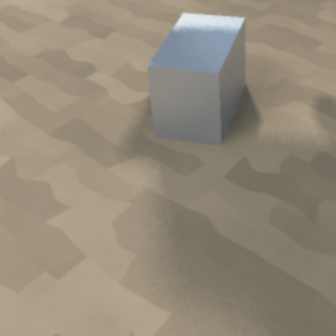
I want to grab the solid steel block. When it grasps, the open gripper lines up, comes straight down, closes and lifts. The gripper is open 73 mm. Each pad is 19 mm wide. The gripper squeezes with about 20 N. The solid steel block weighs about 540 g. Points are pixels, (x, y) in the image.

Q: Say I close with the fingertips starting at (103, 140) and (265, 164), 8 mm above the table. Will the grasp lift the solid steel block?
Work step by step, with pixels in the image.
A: Way in: clear.
Between the pads: nothing. They close 8 mm to the side of it.
Answer: No
